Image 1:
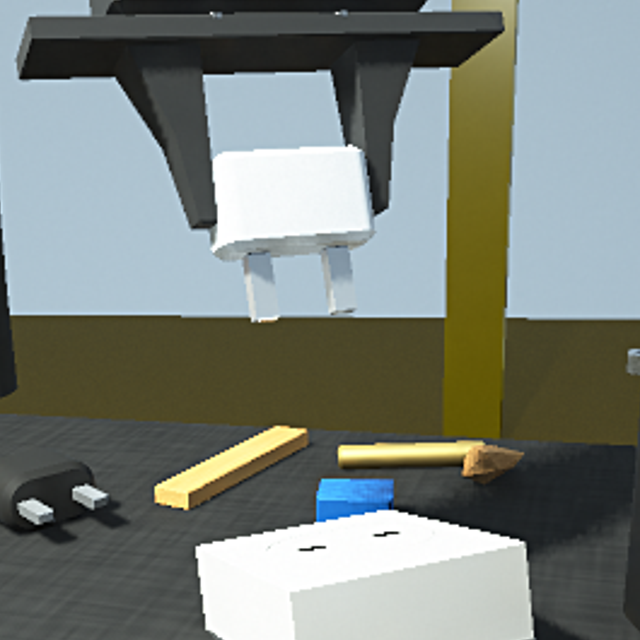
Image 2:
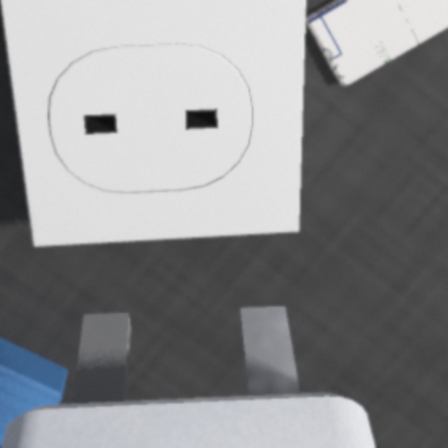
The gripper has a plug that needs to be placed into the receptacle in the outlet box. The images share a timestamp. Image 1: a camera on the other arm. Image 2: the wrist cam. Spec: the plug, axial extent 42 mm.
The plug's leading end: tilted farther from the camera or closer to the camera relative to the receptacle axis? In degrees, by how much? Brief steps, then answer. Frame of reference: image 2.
Leading end at [185, 317]
10 mm back along its center line: [186, 378]
If it were straight, that would be at [188, 371]
The difference has a component of 7.4 px farther from the camera
At about 5.88 px/mm, that's 7.4 / 5.88 = 1.3 mm
Its back end leans asin(1.3 / 10) = 7° that way, so its leading end points closer to the camera
Answer: closer, 7°

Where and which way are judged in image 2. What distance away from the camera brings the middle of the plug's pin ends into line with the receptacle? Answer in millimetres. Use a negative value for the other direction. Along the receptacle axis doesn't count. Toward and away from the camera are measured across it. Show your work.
Image 2: leading end at [185, 317], receptacle at [151, 121]
Image 1: leading end at [305, 316], receptacle at [349, 541]
Let g be the gap along the axis, d the offset away from image 2's camera, and s the offset to the right in image 2
s ≈ 5.0 mm
In image 2 it looks 27.8 mm out along the axis: 0.45 g + 0.89 d - 0.03 s = 27.8
In image 1 it looks 58.8 mm out along the axis: 0.98 g + 0.19 d - 0.09 s = 58.8
Solving: g = 60.3 mm, d = 0.9 mm
Answer: -0.9

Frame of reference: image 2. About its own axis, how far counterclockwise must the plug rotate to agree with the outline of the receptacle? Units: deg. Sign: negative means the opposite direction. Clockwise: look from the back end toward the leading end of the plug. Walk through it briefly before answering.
Across its leading end, its midline runs from [85, 321] to [283, 313]
Matched to the receptacle, that would run from [85, 321] to [283, 313]
So it's rolled about 0°
Answer: 0

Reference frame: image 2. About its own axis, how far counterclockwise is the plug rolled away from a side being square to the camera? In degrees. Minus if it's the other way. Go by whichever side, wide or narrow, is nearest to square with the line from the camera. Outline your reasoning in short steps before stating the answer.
Across its leading end, its midline runs from [85, 321] to [283, 313]
Square to the camera, that would run from [85, 320] to [283, 314]
So it's rolled about 1° counterclockwise
Answer: 1

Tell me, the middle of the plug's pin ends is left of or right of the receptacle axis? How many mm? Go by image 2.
right, 5.0 mm

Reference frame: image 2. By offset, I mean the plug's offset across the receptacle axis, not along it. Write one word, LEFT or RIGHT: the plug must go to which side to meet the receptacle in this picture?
LEFT
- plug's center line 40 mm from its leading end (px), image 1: [283, 164]
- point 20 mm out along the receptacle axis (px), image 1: [341, 467]
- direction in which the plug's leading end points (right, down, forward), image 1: [0.14, 0.99, 0.00]
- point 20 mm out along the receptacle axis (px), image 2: [150, 168]
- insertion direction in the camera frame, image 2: [-0.06, -0.38, 0.92]
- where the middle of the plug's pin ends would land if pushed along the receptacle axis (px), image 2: [174, 124]
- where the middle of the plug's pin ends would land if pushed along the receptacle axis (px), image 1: [330, 543]

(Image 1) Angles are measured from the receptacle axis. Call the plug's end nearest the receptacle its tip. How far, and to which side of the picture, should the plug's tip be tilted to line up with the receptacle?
2° to the left
